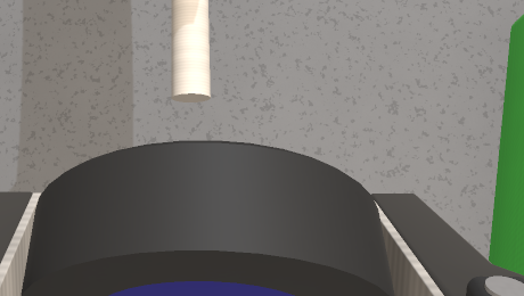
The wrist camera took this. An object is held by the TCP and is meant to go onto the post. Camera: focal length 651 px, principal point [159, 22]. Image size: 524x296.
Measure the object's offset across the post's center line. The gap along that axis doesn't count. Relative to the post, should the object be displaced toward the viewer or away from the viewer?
Away from the viewer

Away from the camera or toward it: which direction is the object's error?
Toward the camera.

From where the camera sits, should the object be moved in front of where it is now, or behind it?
behind

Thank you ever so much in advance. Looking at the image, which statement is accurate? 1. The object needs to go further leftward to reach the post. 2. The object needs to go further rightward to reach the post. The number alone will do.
1

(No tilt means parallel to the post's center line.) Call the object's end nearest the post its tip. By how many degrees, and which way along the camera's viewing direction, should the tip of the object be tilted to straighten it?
21° toward the camera
